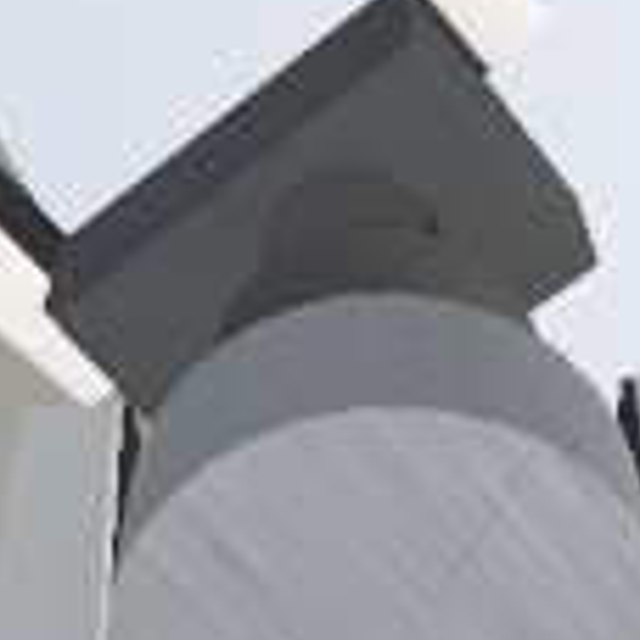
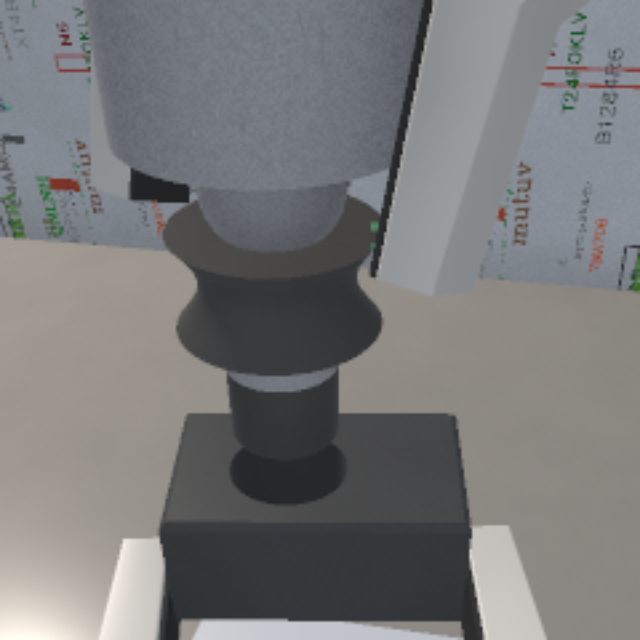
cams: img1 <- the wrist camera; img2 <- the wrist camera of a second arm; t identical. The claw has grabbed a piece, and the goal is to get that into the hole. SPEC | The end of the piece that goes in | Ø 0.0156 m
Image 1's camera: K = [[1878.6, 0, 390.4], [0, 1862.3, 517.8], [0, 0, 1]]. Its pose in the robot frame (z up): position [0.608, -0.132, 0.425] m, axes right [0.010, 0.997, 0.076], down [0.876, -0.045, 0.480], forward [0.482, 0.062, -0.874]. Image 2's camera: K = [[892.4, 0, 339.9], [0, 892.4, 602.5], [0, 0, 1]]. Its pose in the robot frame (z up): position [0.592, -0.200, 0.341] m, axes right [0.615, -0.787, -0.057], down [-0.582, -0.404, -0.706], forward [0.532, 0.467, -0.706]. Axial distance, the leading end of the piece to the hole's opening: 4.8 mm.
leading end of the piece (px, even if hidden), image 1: (373, 298)
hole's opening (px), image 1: (350, 257)
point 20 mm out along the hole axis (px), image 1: (353, 348)
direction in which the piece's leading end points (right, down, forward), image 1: [-0.03, -0.50, 0.86]
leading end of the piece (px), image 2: (285, 429)
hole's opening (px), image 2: (288, 467)
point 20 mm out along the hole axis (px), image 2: (281, 346)
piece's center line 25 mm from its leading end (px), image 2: (276, 264)
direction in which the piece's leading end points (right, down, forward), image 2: [0.00, 0.70, 0.71]
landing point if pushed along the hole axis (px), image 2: (287, 456)
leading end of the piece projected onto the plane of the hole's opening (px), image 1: (372, 277)

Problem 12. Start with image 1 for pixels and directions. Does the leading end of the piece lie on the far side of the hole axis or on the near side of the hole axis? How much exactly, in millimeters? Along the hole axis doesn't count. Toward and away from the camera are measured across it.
2 mm to the far side

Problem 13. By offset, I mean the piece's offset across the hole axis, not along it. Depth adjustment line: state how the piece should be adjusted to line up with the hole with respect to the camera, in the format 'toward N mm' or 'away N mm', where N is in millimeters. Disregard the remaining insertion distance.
toward 2 mm

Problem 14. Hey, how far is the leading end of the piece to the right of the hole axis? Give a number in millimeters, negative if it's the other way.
2

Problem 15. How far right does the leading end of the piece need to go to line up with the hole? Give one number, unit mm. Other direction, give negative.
-2

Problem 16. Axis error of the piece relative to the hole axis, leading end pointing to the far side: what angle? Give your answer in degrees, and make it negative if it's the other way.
0
